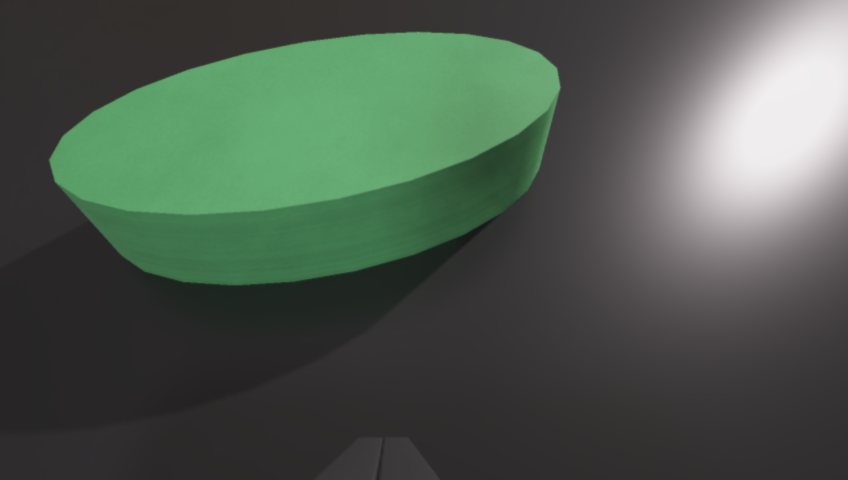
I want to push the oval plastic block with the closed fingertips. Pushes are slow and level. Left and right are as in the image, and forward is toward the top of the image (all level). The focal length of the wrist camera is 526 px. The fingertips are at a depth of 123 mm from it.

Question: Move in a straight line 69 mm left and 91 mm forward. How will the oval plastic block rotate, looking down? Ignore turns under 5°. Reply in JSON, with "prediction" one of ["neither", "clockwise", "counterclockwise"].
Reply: {"prediction": "clockwise"}

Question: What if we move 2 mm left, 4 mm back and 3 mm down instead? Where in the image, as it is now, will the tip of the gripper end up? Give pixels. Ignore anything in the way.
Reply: [375, 472]

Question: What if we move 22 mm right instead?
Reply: [480, 449]
